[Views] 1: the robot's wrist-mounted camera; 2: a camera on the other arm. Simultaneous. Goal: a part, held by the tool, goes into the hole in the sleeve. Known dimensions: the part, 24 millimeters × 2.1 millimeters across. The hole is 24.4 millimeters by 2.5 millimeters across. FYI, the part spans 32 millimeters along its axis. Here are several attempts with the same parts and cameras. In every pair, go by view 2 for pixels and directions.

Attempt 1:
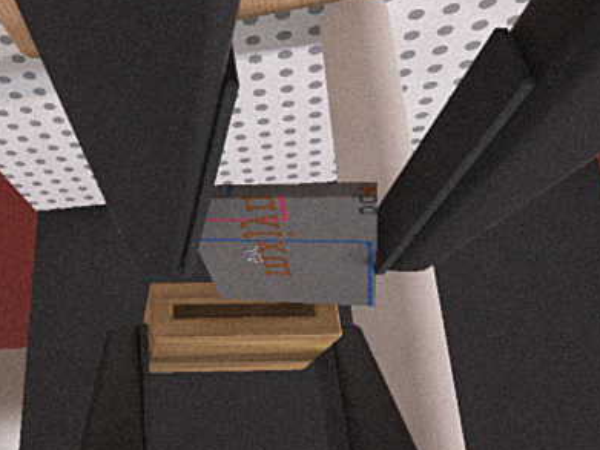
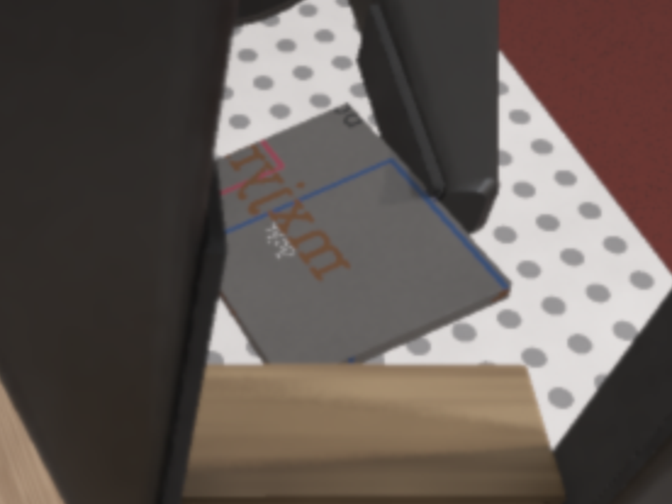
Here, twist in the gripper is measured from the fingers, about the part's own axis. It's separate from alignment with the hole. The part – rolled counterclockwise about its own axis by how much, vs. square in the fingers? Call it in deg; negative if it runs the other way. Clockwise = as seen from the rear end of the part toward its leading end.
-13
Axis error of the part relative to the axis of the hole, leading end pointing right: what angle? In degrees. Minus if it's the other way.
20
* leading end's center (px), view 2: (399, 341)

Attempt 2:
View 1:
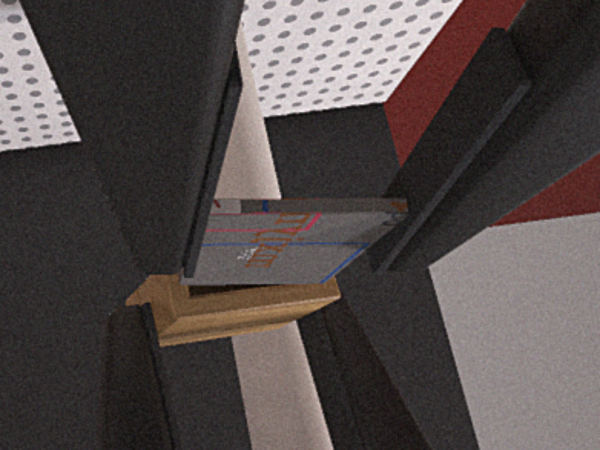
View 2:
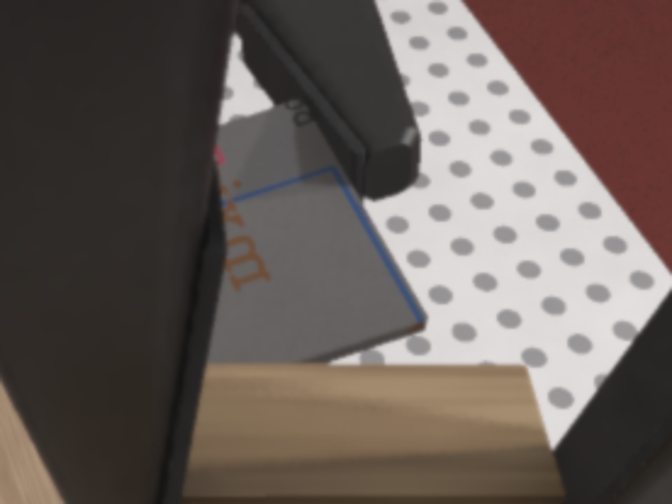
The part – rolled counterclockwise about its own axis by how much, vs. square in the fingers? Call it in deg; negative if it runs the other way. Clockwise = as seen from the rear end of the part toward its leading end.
-1
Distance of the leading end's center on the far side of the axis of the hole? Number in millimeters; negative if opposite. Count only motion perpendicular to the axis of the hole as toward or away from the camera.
-1.2
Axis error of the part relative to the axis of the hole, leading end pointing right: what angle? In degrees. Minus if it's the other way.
14
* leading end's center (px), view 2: (305, 365)
